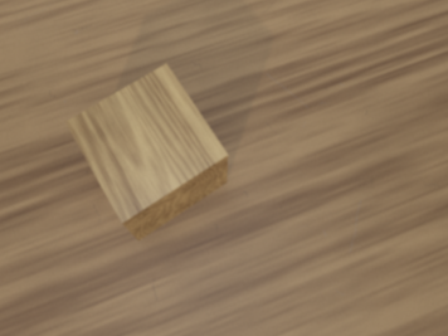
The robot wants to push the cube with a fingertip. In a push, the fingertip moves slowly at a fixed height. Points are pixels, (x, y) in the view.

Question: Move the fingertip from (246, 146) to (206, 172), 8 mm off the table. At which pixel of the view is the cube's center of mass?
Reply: (152, 154)

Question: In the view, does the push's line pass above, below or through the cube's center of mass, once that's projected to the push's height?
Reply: Below it

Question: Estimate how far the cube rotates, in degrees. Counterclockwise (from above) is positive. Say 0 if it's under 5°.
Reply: -12
